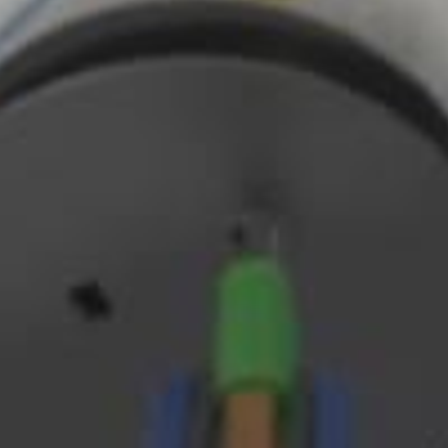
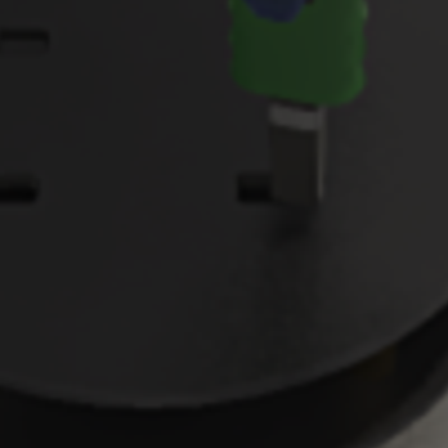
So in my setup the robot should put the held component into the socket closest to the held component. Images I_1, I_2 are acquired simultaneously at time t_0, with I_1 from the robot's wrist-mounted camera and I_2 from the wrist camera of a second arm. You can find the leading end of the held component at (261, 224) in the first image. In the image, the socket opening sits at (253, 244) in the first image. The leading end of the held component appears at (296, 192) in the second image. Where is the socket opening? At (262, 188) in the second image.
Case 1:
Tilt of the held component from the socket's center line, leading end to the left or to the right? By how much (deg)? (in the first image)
Right, 1°
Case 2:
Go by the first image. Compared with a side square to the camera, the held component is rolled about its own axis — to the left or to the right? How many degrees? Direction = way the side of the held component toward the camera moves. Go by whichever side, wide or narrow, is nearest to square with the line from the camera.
Hard to tell from this view: probably between 12° left and 19° right. A closer look or another angle would help.
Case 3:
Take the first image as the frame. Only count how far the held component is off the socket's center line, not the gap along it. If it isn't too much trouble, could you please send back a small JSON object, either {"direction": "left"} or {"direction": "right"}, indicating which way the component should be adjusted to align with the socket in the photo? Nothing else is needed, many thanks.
{"direction": "left"}
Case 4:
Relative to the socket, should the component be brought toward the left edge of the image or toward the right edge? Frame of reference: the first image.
It should be brought toward the left edge.
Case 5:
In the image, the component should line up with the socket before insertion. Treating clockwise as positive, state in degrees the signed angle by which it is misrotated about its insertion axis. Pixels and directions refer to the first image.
+15°
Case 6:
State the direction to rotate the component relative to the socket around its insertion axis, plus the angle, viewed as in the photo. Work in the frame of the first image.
counterclockwise, 15°
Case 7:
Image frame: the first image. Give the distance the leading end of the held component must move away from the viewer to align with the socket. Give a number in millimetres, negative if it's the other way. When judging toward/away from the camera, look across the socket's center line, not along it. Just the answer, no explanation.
4
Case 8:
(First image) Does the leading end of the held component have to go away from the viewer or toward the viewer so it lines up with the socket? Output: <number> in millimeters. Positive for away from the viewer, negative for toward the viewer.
4
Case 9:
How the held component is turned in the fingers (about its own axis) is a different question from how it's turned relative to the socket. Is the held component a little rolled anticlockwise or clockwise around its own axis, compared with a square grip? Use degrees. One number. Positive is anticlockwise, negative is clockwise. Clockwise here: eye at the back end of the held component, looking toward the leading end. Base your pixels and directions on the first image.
6
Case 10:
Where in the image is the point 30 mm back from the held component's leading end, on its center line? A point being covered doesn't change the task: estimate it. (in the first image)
(257, 403)
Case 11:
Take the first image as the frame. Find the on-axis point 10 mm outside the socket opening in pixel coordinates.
(254, 296)
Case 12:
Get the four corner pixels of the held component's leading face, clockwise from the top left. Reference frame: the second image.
(277, 176), (324, 186), (316, 207), (269, 198)
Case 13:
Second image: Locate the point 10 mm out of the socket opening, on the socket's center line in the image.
(261, 115)
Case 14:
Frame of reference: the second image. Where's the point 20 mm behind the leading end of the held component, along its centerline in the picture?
(297, 35)
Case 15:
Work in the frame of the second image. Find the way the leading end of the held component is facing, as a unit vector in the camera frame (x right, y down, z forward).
[-0.03, 0.62, 0.79]
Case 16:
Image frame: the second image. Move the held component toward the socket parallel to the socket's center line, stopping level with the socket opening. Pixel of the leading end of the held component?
(296, 205)
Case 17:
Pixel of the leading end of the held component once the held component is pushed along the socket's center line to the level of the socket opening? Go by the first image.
(260, 215)
